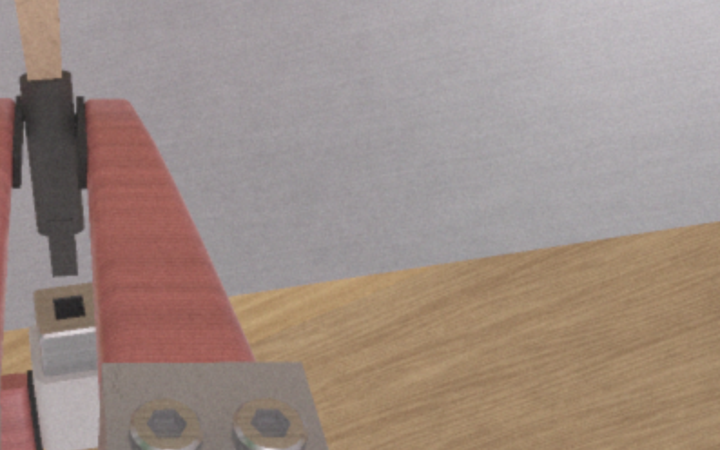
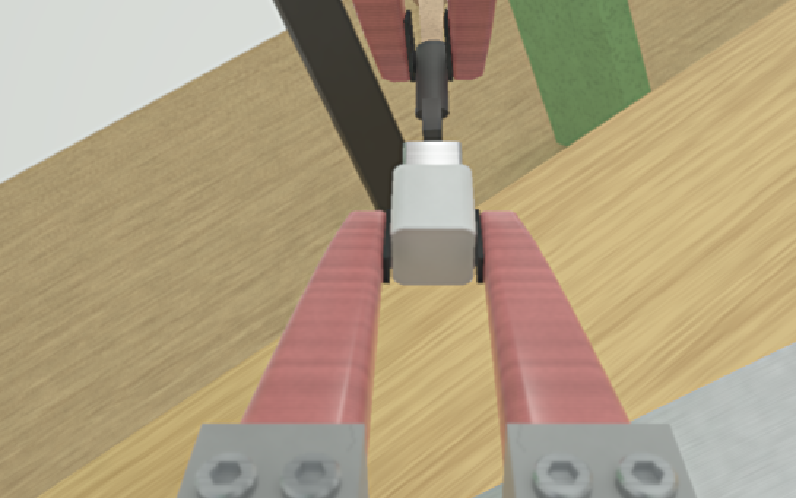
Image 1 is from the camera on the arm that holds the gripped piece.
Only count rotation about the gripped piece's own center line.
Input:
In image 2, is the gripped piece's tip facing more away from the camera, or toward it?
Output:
Toward
